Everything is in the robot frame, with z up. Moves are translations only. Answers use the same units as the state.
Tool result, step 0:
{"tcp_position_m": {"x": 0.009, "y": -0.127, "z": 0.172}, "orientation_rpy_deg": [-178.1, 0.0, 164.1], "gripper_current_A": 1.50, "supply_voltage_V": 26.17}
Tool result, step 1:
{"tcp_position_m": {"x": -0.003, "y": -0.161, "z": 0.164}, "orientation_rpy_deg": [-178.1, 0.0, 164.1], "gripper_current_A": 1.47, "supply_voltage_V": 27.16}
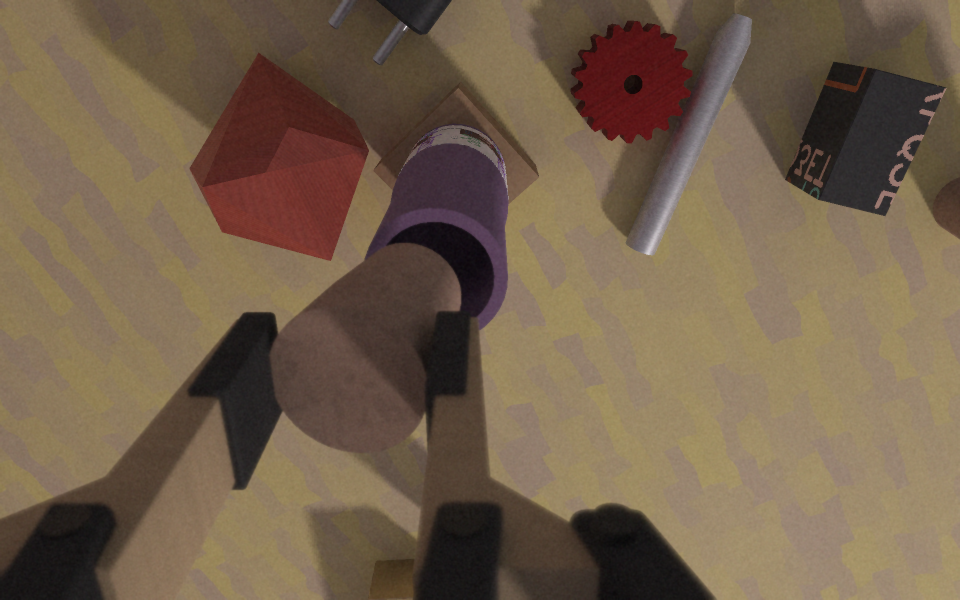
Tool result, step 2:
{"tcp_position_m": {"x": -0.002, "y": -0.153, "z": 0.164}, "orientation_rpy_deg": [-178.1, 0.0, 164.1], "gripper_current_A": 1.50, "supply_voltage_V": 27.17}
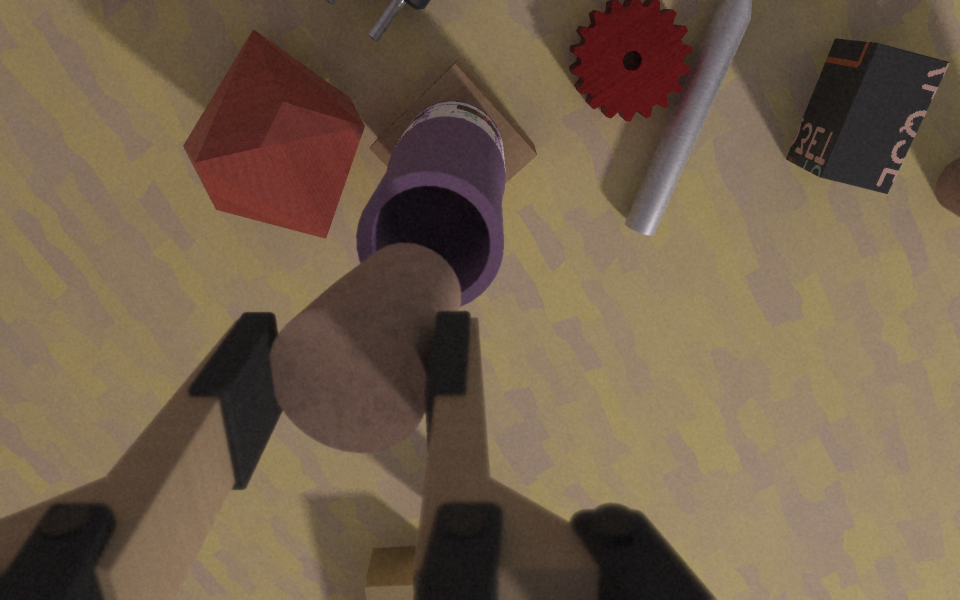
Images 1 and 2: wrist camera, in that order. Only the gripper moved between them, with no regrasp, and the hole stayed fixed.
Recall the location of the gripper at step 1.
{"x": -0.003, "y": -0.161, "z": 0.164}
